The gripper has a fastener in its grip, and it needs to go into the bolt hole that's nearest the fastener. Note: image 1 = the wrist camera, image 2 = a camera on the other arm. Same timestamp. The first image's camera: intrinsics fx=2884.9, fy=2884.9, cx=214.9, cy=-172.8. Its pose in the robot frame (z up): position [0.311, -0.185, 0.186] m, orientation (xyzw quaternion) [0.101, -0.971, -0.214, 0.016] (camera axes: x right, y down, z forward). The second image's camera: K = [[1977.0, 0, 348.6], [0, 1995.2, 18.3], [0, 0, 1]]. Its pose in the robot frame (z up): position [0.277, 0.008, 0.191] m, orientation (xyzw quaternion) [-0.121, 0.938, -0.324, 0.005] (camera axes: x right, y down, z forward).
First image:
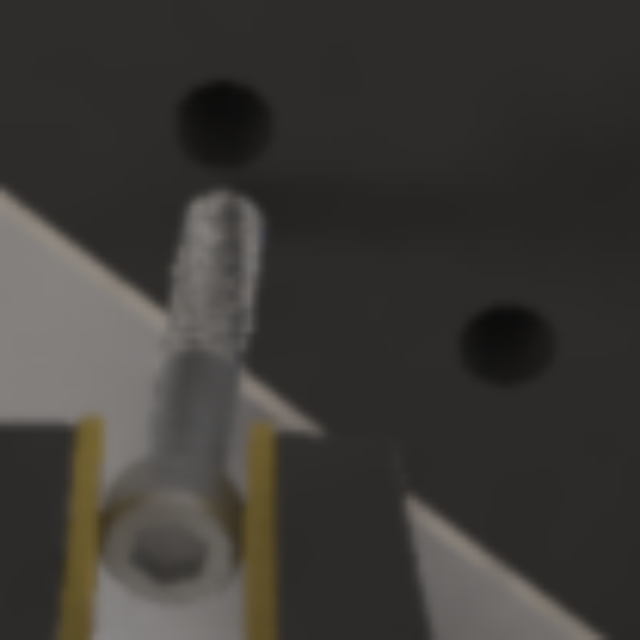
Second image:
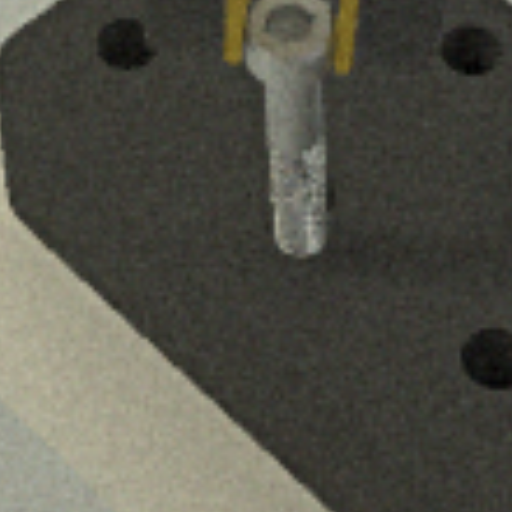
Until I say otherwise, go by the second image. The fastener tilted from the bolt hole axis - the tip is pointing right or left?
Right
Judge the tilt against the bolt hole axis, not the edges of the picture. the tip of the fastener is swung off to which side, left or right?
right
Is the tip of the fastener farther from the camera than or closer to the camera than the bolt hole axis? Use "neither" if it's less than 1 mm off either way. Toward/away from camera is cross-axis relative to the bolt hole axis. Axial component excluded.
Closer
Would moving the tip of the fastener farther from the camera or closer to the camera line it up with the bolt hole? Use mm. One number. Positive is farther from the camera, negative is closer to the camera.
6
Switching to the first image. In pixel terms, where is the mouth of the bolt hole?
(223, 125)
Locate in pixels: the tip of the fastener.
(223, 224)
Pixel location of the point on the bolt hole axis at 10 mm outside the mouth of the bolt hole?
(221, 211)
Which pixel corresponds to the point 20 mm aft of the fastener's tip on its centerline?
(191, 415)
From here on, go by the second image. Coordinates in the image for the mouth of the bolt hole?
(302, 193)
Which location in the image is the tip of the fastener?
(301, 234)
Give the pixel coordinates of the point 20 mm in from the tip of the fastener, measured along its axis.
(294, 110)
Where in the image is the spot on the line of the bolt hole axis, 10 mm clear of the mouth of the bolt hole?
(308, 134)
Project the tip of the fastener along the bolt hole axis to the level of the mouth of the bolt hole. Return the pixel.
(300, 246)
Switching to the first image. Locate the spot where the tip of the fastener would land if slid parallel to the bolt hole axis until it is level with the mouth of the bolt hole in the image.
(224, 206)
